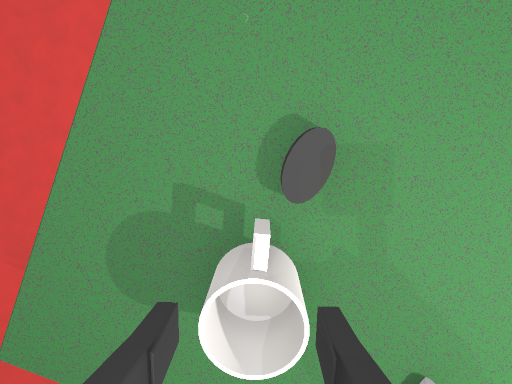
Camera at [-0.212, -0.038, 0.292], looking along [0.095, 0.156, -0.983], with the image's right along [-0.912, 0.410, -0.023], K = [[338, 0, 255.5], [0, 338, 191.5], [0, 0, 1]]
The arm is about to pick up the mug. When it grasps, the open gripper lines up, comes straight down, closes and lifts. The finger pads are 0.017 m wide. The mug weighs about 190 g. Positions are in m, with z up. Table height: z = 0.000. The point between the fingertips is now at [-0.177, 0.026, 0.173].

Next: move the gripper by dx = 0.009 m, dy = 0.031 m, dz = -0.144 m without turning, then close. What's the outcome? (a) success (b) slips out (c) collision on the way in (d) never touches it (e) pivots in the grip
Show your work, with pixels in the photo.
Open fingertips: [229, 259] and [294, 260]
Their height above the table: 0.029 m
Way in: a finger hits the mug at [221, 293].
Answer: c
